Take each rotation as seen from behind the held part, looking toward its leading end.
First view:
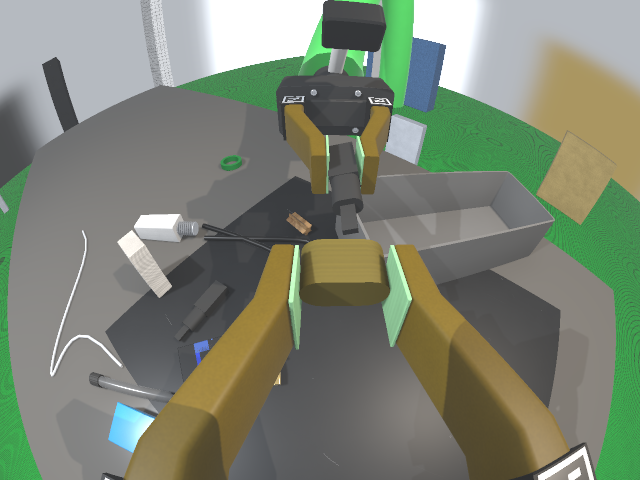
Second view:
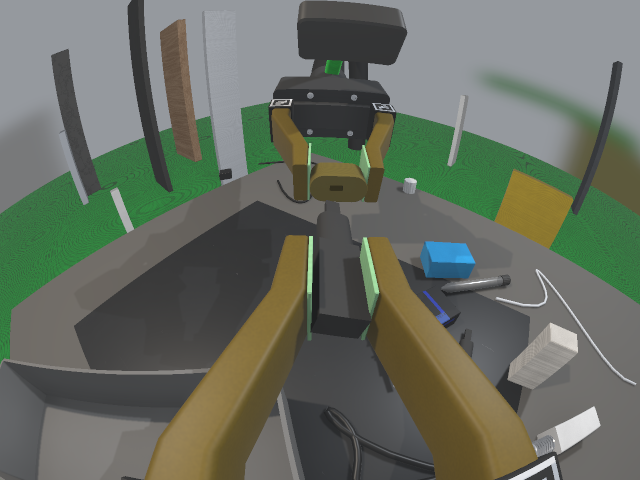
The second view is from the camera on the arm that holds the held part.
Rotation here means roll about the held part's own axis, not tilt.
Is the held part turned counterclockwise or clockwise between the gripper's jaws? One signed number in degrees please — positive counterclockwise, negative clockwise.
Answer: -14
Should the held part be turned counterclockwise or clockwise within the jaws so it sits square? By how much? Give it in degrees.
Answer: counterclockwise, 14°
